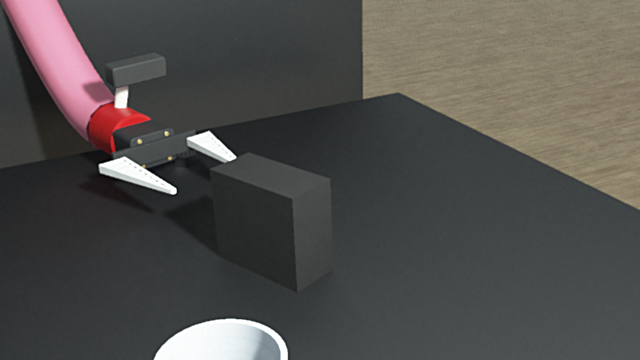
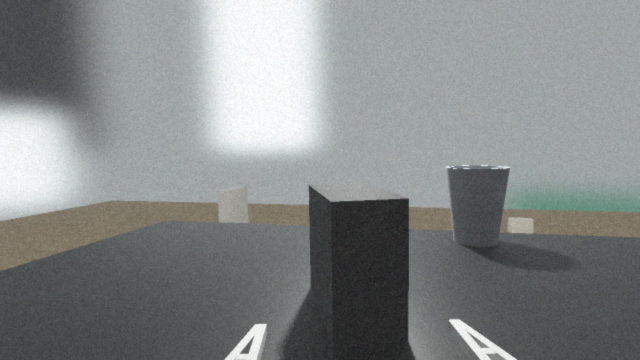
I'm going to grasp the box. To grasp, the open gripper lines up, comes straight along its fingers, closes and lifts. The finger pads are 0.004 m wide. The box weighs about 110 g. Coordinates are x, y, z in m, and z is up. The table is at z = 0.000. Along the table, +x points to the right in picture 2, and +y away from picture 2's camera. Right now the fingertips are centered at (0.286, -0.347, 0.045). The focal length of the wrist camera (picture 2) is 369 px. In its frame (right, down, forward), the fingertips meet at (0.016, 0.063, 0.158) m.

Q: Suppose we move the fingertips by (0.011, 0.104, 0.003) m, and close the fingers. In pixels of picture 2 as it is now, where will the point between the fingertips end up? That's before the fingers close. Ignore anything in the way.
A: (358, 251)

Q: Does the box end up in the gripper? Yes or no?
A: Yes
